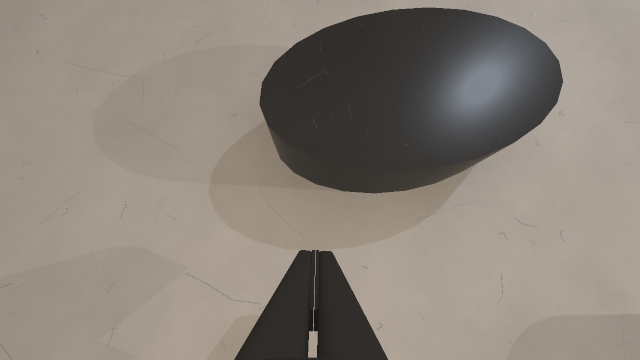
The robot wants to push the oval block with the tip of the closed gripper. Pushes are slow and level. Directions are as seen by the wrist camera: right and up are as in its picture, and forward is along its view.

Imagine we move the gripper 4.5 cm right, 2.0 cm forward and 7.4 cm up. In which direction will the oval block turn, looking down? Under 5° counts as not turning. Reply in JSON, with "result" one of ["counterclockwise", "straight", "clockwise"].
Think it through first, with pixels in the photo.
The push goes from [315, 261] to [413, 88].
In the photo, it goes mostly up.
The center of mass is at [399, 106]. Projected to the push's height, it's at [408, 91].
The push's line passes through the center of mass.
Pushing up, through the center of mass, slides it with almost no turn.
Answer: {"result": "straight"}

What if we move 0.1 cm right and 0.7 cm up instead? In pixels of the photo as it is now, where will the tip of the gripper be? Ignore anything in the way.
[318, 242]

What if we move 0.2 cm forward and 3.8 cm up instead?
[315, 164]

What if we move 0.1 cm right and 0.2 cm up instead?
[316, 255]
